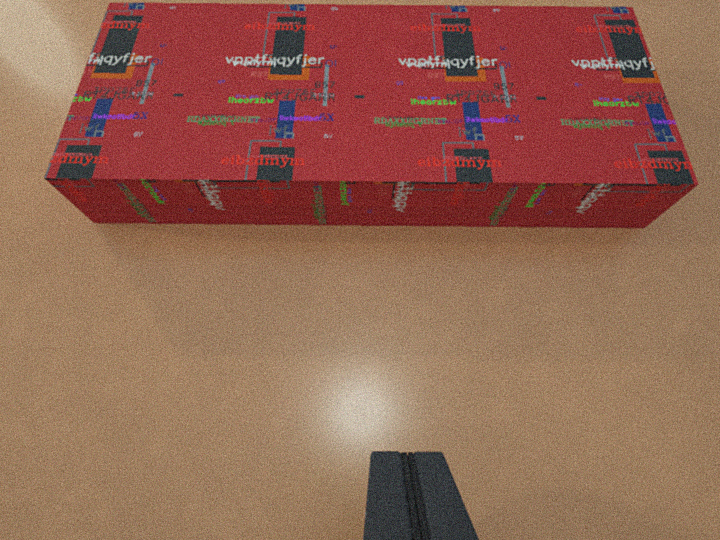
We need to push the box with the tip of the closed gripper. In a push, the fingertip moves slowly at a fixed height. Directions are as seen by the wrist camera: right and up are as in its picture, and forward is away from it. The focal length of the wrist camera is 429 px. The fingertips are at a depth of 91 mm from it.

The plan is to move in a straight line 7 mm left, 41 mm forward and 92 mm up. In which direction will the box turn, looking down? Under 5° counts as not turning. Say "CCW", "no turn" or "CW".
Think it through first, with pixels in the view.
The push goes from [405, 493] to [367, 125].
In the view, it goes mostly up.
The center of mass is at [369, 112]. Projected to the push's height, it's at [370, 107].
The push's line passes through the center of mass.
Pushing up, through the center of mass, slides it with almost no turn.
Answer: no turn
